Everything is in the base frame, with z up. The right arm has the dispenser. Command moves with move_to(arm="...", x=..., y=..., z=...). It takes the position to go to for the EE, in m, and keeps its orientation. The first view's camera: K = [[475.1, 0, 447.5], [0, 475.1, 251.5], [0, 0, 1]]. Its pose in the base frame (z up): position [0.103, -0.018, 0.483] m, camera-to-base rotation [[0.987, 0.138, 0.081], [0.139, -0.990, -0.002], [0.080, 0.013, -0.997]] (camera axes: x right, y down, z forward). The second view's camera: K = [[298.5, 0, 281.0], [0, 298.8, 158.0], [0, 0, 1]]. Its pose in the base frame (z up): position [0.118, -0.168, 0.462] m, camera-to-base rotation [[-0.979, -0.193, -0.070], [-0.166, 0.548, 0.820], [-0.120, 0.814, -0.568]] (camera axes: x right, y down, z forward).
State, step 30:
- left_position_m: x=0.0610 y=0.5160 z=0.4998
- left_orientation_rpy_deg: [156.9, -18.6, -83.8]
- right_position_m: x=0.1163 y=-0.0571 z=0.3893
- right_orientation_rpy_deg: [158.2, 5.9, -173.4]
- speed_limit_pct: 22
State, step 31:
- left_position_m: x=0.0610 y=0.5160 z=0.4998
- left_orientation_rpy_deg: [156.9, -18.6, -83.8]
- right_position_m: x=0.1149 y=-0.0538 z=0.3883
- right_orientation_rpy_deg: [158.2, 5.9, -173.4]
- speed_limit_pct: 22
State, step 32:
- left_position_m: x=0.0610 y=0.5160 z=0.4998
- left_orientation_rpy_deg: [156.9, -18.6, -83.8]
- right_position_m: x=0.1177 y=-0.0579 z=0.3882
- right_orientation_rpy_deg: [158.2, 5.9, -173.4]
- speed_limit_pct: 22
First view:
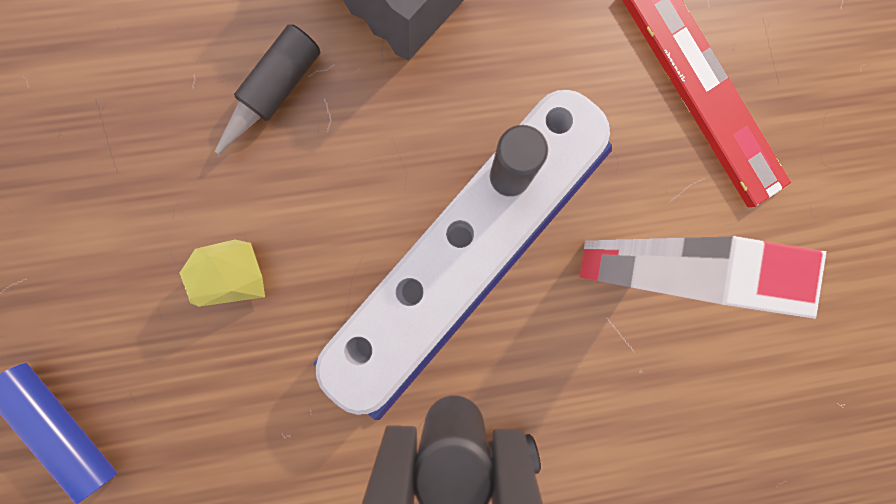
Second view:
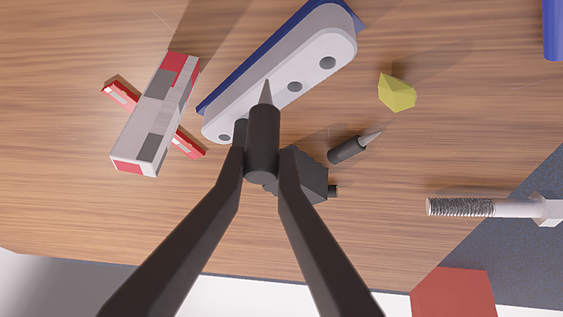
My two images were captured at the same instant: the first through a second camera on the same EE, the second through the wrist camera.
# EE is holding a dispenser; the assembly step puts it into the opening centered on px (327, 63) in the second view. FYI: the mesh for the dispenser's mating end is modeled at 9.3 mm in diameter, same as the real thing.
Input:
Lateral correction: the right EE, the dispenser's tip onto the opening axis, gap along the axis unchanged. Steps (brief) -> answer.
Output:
Now at x=0.1177 y=-0.0579 z=0.3882
Move by x=-0.0359 y=0.0070 z=-0.0046
x: 0.1177 - 0.0359 = 0.0818
y: -0.0579 + 0.0070 = -0.0509
z: 0.3882 - 0.0046 = 0.3836
=> move_to(arm="right", x=0.0818, y=-0.0509, z=0.3836)
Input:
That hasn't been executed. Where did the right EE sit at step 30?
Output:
x=0.1163 y=-0.0571 z=0.3893
